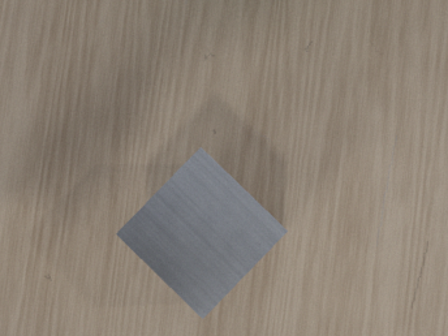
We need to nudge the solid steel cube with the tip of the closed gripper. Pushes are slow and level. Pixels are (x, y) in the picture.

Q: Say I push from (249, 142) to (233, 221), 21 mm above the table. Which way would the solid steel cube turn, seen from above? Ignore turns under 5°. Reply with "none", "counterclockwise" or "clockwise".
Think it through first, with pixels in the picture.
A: In the picture, it goes mostly down.
The center of mass is at (210, 232).
The push's line passes right of the center of mass.
Pushing down, right of the center of mass, turns it clockwise.
Answer: clockwise
